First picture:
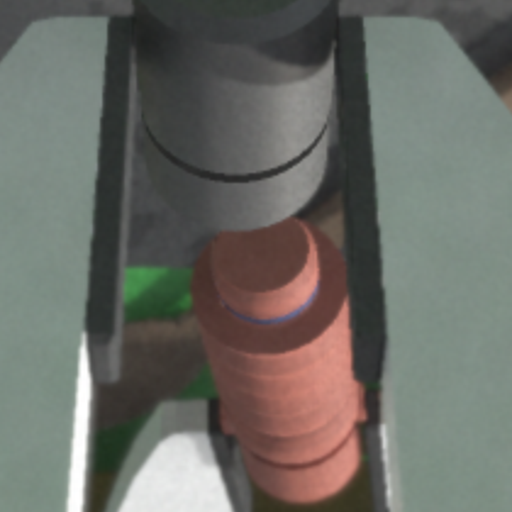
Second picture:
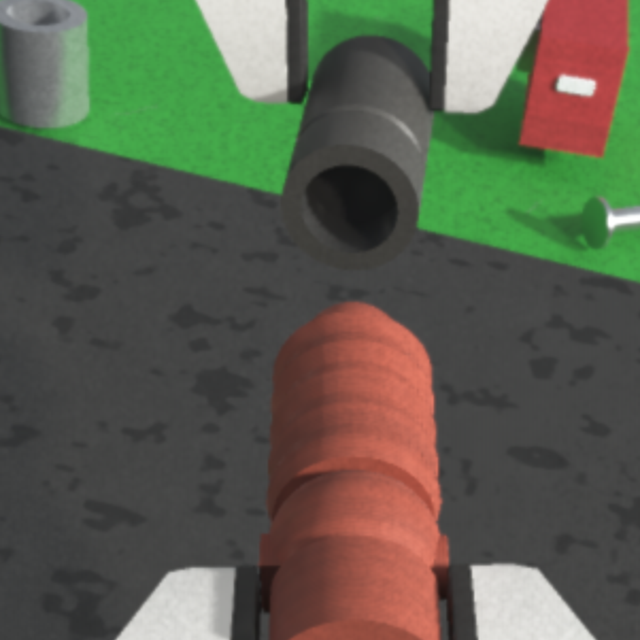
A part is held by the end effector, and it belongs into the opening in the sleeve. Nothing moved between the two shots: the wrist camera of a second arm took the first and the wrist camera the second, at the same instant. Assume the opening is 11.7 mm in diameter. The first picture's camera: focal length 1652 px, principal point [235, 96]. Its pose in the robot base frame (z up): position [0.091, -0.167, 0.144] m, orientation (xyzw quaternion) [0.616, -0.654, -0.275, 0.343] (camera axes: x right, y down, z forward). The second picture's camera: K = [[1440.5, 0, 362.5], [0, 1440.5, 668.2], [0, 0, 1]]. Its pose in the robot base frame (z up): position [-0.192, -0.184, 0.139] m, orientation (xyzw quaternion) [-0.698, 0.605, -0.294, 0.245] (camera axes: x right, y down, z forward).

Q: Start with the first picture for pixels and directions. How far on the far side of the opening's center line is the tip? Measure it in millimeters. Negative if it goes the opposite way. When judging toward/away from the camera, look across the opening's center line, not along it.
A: 2.4

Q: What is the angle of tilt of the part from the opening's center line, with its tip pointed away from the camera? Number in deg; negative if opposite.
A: 0.6

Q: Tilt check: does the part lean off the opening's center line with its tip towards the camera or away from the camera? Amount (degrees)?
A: Away, 0.6°
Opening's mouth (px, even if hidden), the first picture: [235, 151]
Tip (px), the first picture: [261, 250]
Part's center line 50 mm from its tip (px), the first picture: [301, 443]
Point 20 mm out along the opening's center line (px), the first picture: [235, 257]
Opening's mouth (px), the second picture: [349, 209]
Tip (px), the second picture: [351, 340]
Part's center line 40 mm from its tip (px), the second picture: [354, 596]
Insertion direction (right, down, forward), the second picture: [0.10, -0.74, 0.66]
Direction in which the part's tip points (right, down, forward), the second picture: [-0.01, -0.74, 0.67]
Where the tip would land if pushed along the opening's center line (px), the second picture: [372, 228]
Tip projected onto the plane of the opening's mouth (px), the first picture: [265, 130]
